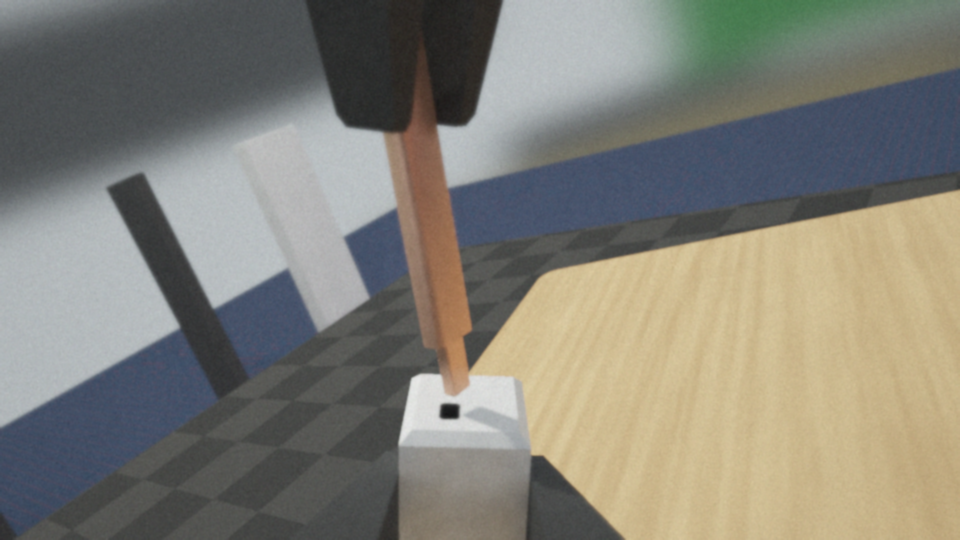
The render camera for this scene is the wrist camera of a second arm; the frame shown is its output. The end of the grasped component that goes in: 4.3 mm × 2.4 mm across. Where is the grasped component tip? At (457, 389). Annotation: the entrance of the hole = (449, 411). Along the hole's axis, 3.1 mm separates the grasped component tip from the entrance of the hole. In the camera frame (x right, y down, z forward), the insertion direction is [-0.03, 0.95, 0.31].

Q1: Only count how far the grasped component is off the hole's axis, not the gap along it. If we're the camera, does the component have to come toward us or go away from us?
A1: toward us
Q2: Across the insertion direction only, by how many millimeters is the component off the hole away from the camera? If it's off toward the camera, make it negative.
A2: +1.3 mm
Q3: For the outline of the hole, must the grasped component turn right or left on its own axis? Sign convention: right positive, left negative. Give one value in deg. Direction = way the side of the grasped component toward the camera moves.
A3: 37
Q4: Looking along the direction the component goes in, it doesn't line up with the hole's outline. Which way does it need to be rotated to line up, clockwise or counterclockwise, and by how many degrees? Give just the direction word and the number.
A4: counterclockwise 37
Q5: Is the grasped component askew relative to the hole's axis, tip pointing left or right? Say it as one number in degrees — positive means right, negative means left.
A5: 11
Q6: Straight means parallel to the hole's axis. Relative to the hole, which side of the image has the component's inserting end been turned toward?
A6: Right
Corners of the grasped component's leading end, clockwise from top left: (443, 394), (460, 382), (471, 384), (455, 397)
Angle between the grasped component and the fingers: 11 degrees
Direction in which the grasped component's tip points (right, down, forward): [0.15, 0.94, 0.31]
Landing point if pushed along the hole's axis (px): (457, 407)
